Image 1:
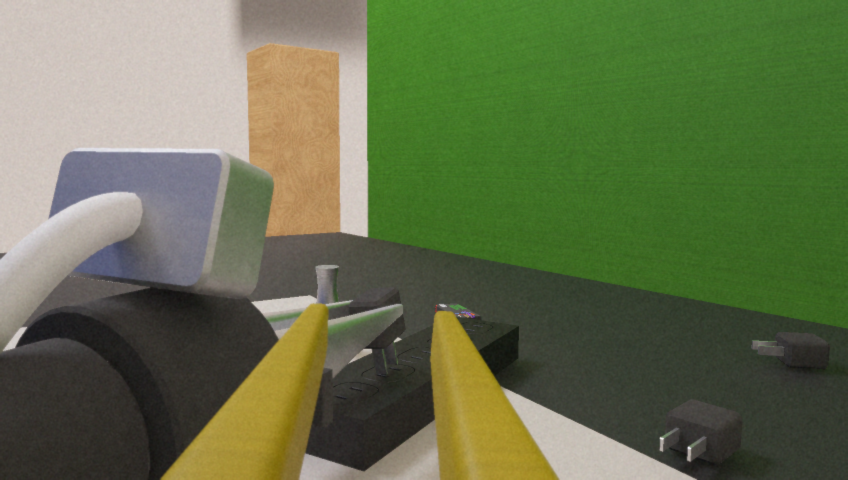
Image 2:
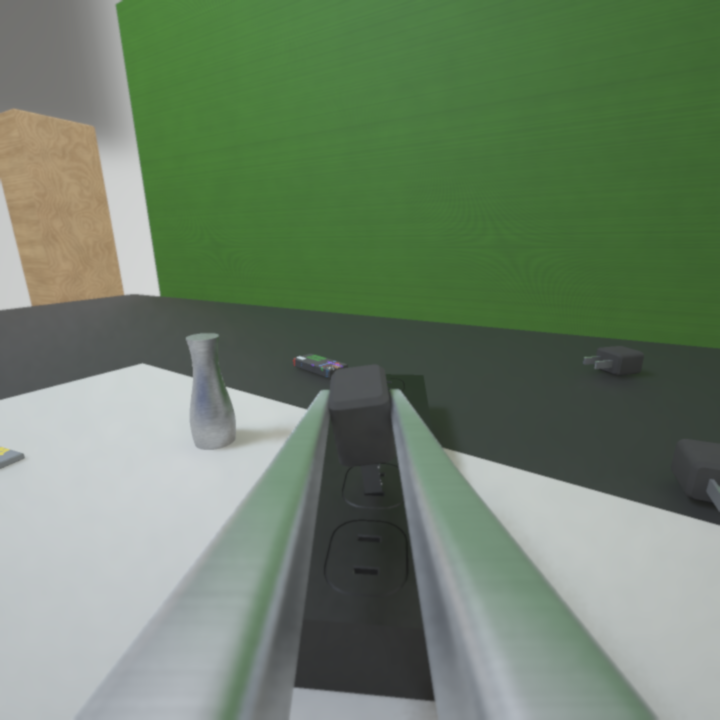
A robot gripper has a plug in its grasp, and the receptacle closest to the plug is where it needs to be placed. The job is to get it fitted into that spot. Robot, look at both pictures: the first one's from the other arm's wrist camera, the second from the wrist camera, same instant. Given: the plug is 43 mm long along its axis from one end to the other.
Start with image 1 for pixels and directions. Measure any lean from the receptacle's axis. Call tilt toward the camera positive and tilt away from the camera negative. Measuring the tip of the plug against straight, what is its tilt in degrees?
-4°
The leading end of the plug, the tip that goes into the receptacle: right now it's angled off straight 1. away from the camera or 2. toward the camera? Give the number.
1
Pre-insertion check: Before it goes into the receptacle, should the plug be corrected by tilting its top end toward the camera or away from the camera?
Its top end should be tilted 4° away from the camera.
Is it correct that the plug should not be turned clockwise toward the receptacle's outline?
No
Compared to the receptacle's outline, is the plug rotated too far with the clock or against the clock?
against
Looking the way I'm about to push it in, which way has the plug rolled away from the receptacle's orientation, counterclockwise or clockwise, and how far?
Counterclockwise, 6°.
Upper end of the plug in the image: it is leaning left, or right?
left
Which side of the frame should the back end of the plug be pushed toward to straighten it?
Right
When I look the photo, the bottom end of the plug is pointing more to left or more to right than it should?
right
